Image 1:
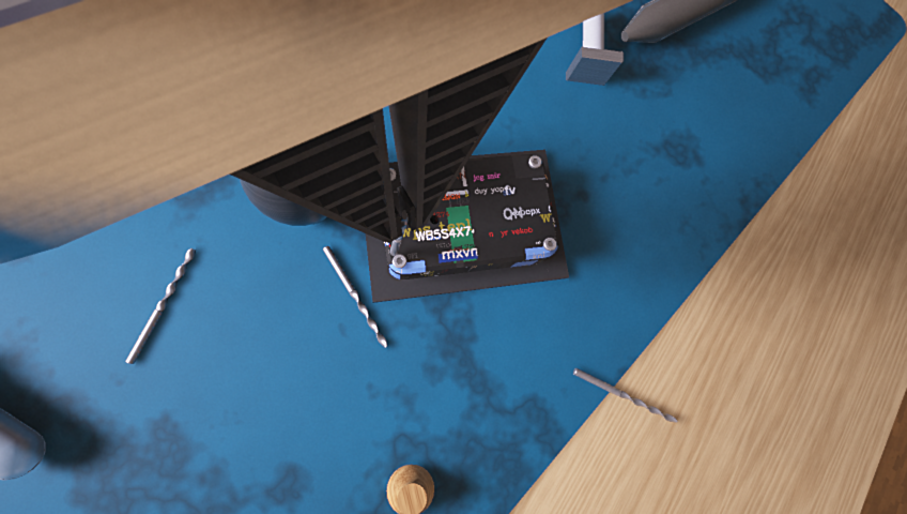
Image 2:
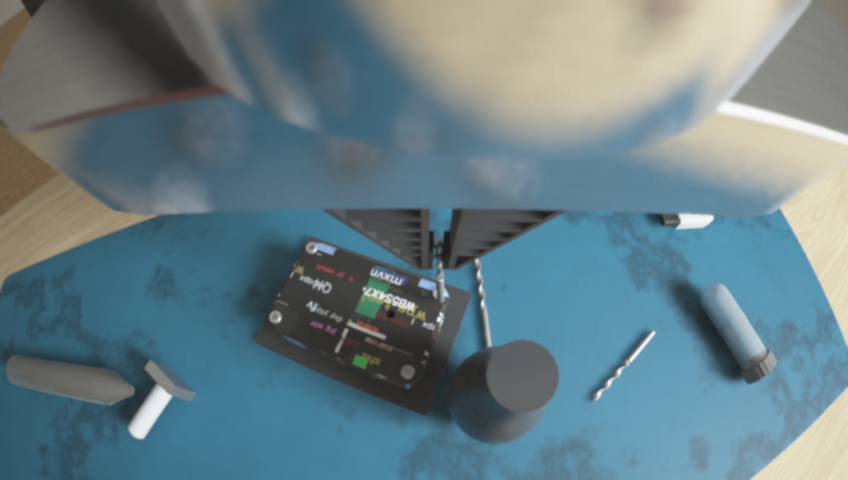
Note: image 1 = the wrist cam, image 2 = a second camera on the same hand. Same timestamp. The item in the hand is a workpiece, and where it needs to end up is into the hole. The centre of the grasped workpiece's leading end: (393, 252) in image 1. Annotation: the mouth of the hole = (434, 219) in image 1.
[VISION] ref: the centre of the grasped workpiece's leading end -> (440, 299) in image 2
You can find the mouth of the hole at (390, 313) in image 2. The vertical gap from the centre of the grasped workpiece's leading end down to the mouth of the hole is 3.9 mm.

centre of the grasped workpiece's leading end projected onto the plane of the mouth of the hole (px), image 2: (440, 302)
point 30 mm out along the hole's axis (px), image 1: (440, 198)

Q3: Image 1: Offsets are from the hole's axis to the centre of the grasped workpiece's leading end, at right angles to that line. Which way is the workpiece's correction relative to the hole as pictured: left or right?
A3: Right

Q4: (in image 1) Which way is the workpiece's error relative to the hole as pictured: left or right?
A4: Left
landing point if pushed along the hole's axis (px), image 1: (393, 253)

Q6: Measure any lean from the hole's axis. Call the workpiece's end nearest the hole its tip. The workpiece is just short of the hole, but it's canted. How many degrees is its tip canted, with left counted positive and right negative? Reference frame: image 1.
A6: +4°

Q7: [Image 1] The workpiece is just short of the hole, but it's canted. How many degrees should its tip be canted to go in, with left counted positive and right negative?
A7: -4°
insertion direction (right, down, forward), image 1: [-0.12, 0.20, 0.97]
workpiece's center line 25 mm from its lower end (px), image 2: (439, 277)
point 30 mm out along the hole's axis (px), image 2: (385, 290)

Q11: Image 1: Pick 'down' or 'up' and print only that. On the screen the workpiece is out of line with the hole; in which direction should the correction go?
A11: up

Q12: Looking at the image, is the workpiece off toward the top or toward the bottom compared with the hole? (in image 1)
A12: It's off toward the bottom of the image.

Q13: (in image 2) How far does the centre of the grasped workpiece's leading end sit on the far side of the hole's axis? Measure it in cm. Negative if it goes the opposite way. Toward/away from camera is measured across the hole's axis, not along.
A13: 0.43

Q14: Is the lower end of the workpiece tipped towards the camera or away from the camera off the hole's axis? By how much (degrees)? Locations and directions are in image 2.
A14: 1° towards

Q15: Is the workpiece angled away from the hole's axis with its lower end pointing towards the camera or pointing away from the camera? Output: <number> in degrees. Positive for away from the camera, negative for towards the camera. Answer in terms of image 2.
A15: -1
